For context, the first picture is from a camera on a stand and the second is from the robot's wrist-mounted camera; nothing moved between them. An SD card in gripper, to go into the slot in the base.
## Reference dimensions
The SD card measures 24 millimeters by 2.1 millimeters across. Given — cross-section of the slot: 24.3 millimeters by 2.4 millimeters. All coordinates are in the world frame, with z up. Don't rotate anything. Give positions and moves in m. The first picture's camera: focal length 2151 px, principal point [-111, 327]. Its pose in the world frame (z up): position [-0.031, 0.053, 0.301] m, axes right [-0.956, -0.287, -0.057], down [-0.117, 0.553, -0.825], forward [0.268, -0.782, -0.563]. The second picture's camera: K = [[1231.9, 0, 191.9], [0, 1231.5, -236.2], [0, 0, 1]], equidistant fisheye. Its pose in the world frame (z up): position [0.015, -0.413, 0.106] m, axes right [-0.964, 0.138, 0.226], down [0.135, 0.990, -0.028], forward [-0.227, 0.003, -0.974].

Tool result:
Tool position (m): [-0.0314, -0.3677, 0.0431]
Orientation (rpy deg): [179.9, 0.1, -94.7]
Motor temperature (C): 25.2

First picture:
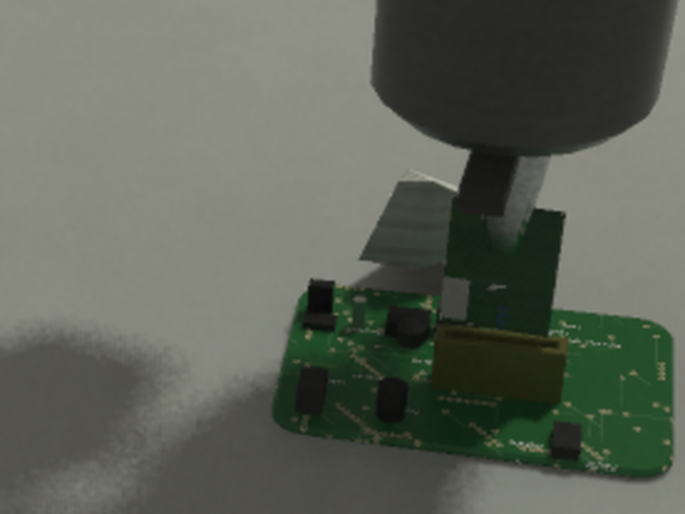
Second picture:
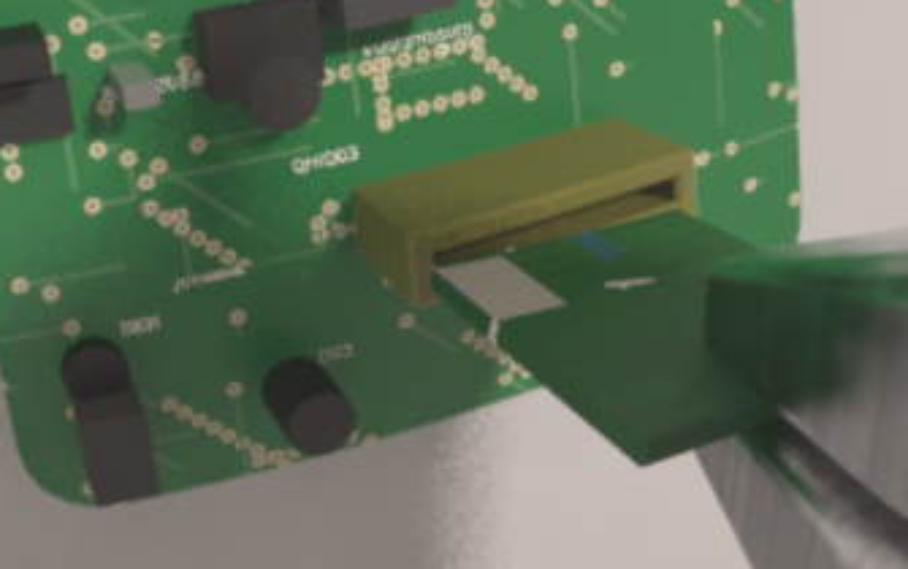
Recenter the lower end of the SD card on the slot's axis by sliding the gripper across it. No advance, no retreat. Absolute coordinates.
[-0.0335, -0.3678, 0.0431]
